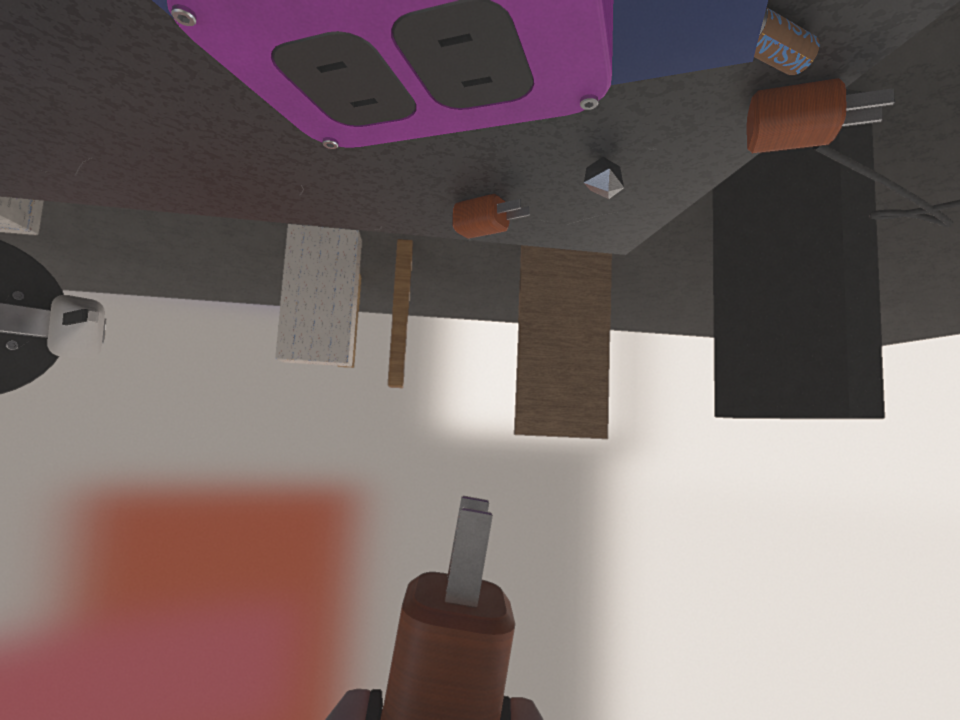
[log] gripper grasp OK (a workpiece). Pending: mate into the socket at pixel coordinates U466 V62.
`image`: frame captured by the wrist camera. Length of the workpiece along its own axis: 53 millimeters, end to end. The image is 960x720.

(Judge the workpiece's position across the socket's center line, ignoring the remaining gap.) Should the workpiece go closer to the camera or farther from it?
Closer

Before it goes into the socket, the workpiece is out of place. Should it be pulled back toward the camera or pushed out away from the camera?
Pulled back

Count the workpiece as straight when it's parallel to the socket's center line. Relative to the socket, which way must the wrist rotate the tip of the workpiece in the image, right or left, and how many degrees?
Left, 7 degrees

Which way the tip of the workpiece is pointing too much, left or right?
It points too much to the right.

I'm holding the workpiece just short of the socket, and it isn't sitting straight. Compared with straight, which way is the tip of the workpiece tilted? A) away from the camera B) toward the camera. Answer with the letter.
B

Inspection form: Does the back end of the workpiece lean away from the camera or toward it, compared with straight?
The back end leans 2° away from the camera.

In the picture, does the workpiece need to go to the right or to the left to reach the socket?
It needs to go to the left.

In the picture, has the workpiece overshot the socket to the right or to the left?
It has overshot to the right.

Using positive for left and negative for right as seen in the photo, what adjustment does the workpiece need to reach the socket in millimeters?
+6.7 mm
